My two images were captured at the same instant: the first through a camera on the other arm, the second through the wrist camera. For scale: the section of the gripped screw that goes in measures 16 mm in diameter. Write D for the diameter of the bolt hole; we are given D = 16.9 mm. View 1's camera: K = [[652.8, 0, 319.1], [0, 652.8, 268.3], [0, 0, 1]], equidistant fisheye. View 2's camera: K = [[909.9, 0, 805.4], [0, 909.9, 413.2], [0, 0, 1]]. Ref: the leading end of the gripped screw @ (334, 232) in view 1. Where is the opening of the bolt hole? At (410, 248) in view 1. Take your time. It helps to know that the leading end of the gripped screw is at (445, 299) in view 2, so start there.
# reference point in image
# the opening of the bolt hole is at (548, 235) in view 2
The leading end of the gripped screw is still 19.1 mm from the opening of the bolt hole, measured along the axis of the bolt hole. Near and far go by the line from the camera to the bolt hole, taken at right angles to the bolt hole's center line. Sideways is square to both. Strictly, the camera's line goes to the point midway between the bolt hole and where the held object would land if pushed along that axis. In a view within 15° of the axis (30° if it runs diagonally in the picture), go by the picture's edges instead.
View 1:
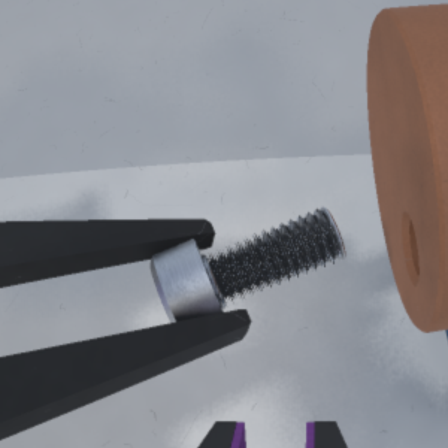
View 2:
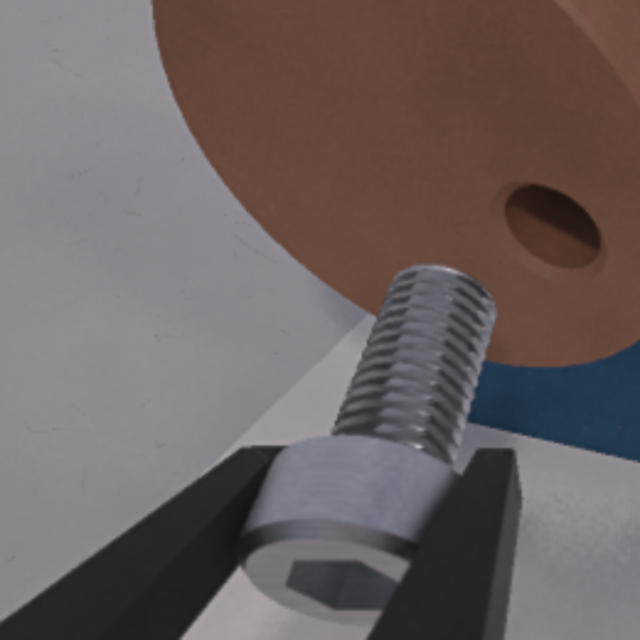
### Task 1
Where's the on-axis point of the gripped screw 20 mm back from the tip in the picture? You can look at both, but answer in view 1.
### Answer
(265, 260)
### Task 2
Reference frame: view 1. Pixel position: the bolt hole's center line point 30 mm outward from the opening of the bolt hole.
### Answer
(298, 264)
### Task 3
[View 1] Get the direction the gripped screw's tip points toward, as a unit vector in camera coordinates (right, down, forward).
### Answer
[0.92, -0.37, 0.14]
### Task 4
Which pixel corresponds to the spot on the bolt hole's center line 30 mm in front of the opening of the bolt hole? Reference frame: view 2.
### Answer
(458, 361)
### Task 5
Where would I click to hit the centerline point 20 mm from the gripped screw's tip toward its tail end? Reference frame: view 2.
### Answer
(410, 401)
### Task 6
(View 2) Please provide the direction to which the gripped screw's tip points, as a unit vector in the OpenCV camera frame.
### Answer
[-0.01, -0.78, 0.63]
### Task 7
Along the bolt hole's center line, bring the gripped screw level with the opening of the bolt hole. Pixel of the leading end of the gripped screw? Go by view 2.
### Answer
(502, 225)
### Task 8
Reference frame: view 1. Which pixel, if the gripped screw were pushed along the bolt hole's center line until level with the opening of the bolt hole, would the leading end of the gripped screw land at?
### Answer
(403, 223)
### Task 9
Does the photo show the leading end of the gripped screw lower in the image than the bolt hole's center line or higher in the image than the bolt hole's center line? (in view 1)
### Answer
higher
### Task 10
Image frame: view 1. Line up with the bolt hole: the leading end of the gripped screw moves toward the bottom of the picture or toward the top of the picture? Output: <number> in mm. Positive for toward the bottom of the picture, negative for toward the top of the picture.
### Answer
7
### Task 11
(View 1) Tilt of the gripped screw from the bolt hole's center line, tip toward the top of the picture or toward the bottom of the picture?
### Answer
up
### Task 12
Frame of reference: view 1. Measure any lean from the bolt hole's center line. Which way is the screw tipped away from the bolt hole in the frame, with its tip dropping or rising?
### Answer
rising
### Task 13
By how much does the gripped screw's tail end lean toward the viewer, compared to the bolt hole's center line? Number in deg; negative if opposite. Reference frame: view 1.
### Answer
6.0
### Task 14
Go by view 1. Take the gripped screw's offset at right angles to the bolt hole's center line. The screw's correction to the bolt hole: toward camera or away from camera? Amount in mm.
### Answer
Toward camera, 4 mm.
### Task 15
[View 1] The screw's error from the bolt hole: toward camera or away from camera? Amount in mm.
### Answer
Away from camera, 4 mm.
